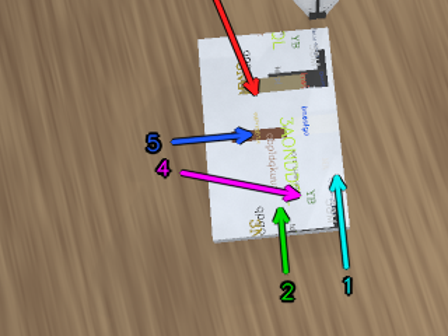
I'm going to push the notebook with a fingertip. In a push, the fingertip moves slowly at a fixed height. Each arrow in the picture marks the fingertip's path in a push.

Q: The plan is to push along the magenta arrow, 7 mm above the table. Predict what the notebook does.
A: It slides, and turns counterclockwise by about 40° (seen from above).
